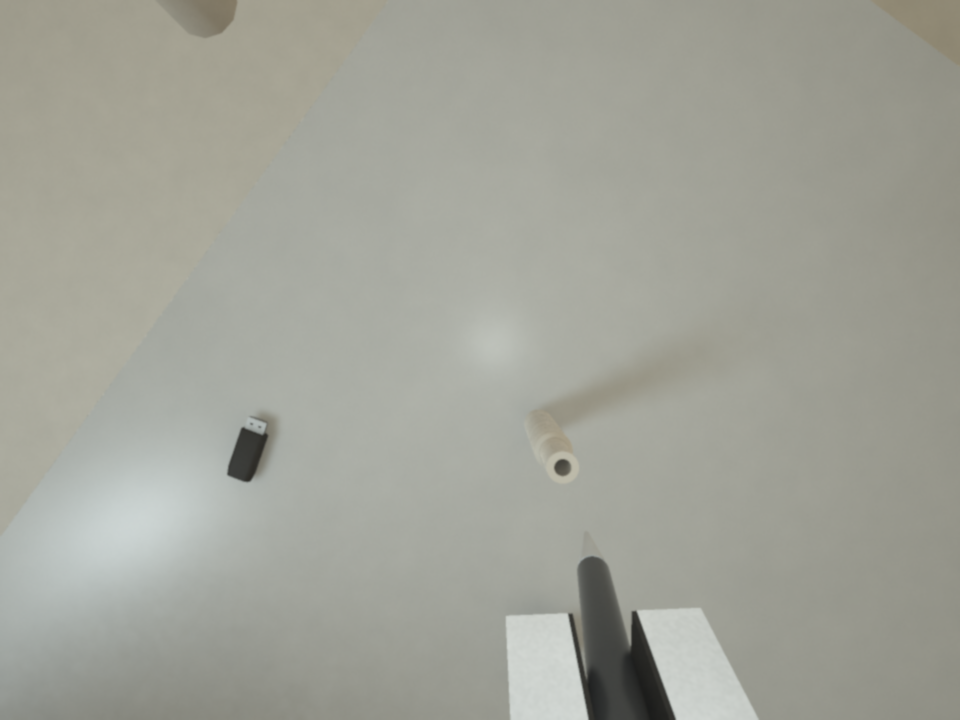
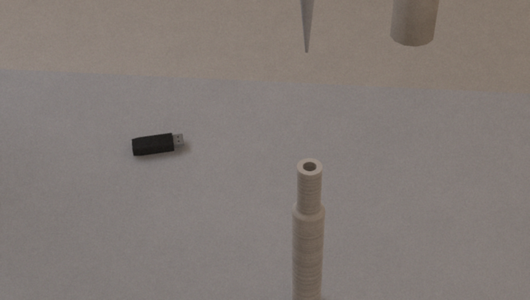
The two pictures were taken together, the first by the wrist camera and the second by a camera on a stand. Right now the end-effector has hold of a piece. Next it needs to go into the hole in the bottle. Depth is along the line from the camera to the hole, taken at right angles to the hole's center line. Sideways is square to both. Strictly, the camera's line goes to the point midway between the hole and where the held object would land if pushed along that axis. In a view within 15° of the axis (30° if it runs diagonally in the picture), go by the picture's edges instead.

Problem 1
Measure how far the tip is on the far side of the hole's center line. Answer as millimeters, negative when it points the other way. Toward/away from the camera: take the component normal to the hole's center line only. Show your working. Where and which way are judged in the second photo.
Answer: The second photo: tip at (306, 52), hole at (309, 166)
The first photo: tip at (586, 533), hole at (562, 467)
Let g be the gap along the axis, d the offset away from the second photo's camera, and s the offset to the right in the second photo
s ≈ -2.9 mm
In the second photo it looks 55.6 mm out along the axis: 0.74 g + 0.67 d = 55.6
In the first photo it looks 19.8 mm out along the axis: 0.27 g - 0.86 d - 0.43 s = 19.8
Solving: g = 73.7 mm, d = 1.6 mm
So: +1.6
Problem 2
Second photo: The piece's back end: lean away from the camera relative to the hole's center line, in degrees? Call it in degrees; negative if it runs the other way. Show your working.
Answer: Tip at (306, 52)
20 mm back along its center line: (307, 12)
If it were straight, that would be at (307, 15)
The difference has a component of 3.1 px farther from the camera
At about 1.05 px/mm, that's 3.1 / 1.05 = 3.0 mm
Its back end leans asin(3.0 / 20) = 9° that way, so its tip points closer to the camera
So: +9
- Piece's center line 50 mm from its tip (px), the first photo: (600, 609)
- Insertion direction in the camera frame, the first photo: [0.05, -0.03, 1.00]
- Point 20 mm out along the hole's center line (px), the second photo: (310, 138)
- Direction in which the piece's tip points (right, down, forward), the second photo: [0.03, 0.85, 0.53]
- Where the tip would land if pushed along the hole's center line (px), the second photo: (304, 164)
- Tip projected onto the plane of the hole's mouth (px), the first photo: (555, 470)
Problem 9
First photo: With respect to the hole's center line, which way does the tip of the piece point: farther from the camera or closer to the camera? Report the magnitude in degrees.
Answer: Farther, 7°
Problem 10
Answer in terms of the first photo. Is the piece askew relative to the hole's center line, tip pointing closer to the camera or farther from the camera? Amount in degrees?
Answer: Farther, 7°
